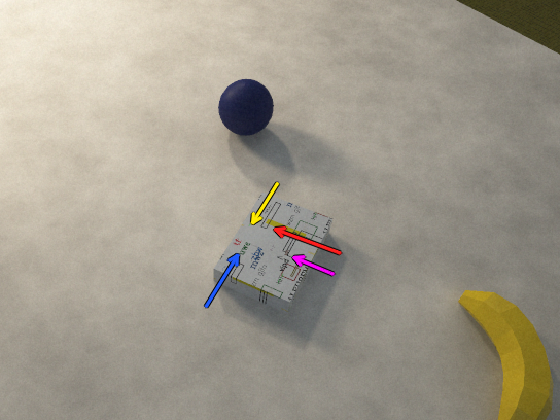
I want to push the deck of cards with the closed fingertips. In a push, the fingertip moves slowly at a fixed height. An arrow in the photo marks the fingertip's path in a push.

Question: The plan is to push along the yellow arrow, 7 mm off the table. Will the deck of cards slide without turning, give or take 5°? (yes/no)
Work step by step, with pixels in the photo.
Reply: The push goes from [277, 183] to [252, 223].
In the photo, it goes mostly down.
The center of mass is at [274, 249].
The push's line passes left of the center of mass.
Pushing down, left of the center of mass, turns it counterclockwise.
Answer: no
